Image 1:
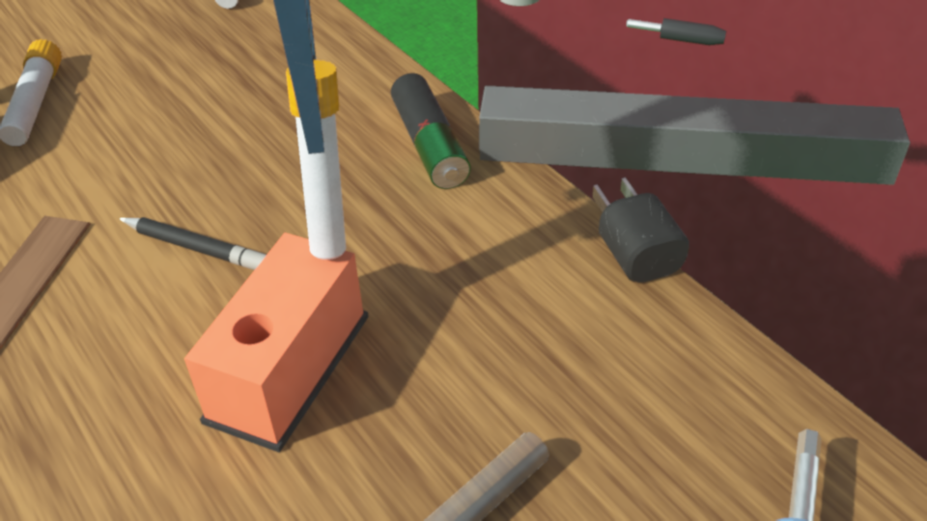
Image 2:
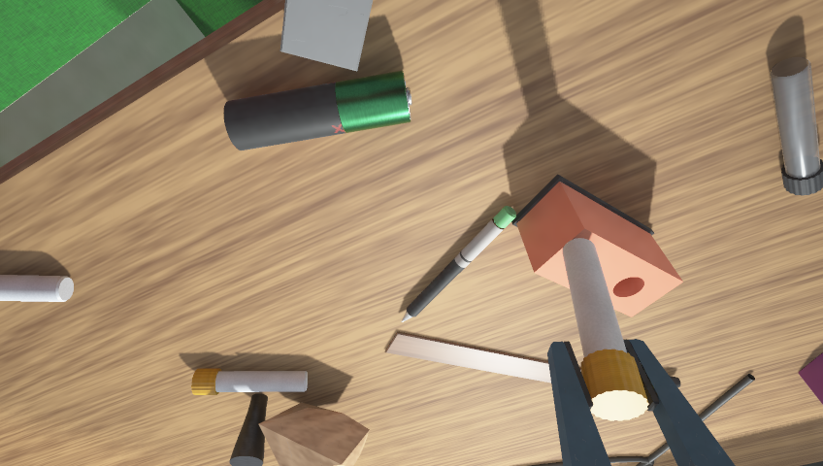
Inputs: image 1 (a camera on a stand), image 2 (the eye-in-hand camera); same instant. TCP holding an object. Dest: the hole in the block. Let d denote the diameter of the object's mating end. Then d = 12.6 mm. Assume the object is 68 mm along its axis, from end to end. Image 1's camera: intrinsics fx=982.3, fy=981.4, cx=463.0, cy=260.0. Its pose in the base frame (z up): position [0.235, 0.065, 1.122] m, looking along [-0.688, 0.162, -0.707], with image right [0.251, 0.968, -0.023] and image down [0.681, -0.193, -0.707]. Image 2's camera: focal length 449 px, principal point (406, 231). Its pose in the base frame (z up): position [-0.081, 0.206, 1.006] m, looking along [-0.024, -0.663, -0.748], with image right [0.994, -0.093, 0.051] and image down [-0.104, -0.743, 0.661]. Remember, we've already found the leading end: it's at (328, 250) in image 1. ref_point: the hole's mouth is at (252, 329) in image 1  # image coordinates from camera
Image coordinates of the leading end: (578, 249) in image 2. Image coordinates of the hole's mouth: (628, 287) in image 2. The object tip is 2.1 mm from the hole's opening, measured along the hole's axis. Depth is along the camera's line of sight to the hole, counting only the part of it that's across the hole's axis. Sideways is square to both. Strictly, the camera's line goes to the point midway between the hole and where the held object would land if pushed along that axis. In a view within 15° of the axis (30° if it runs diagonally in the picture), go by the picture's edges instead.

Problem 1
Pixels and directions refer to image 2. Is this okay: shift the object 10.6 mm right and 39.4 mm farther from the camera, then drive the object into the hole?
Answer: Not yet. Swing the object's back end 7 degrees right and 8 degrees farther from the camera, pivoting on its leading end. Then make that move, and slide it straight in.
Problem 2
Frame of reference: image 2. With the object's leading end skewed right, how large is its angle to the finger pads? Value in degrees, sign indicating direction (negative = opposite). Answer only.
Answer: 11
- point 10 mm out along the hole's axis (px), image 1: (247, 308)
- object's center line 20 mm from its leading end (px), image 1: (323, 201)
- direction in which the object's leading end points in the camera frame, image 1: [0.00, 0.83, 0.56]
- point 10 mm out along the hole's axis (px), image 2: (638, 304)
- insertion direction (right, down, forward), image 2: [-0.05, -0.66, 0.75]
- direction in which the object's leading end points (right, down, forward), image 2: [0.13, -0.62, 0.78]
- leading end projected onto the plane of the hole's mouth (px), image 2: (576, 245)
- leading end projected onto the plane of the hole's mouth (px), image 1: (329, 254)
